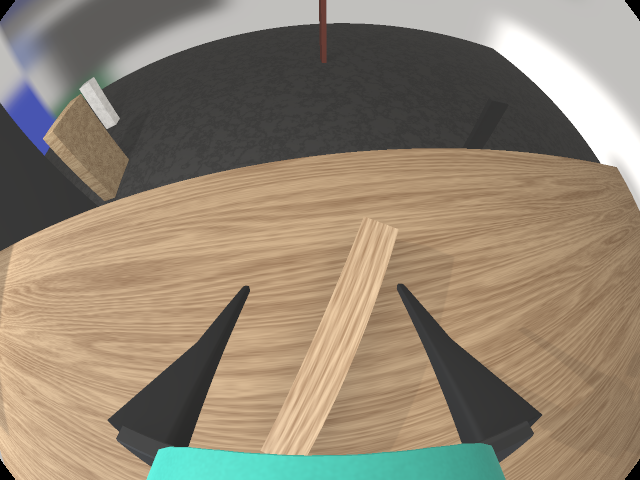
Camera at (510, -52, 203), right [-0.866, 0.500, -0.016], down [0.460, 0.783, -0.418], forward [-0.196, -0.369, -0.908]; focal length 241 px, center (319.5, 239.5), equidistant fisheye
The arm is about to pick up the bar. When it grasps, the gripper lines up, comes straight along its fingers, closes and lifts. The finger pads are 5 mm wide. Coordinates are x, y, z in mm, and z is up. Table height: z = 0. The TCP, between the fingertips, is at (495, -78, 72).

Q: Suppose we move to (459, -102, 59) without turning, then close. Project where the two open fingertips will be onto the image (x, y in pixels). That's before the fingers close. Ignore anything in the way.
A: (289, 236) and (411, 235)

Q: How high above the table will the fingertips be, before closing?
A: 59 mm

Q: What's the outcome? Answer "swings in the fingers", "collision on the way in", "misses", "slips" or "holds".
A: misses

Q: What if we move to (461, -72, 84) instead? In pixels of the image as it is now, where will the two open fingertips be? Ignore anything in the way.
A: (305, 263) and (452, 258)

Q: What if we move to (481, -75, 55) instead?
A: (278, 288) and (408, 285)

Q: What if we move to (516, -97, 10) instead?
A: (240, 296) and (341, 297)

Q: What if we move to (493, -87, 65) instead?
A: (250, 277) and (388, 275)
